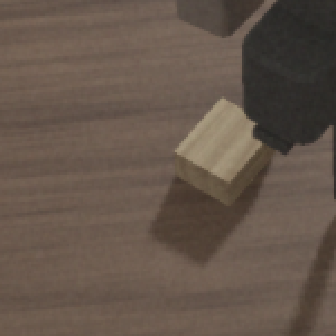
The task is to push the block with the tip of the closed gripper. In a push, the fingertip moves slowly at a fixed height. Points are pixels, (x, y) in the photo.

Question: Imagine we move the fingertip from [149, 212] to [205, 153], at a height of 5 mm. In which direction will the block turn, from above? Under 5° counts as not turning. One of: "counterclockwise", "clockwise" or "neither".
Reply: clockwise
